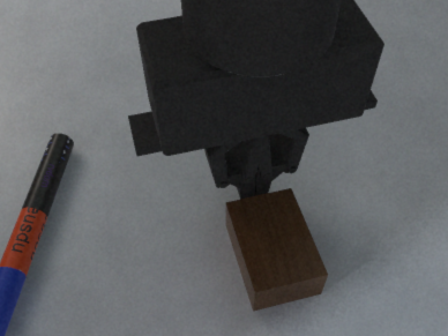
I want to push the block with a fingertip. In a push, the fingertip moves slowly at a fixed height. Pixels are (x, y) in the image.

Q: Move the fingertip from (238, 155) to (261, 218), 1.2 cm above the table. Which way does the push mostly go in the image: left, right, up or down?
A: down

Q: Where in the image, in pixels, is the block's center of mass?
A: (272, 247)

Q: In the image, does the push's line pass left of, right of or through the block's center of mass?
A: Through it

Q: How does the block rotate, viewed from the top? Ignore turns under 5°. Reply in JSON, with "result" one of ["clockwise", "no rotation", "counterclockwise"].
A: {"result": "no rotation"}
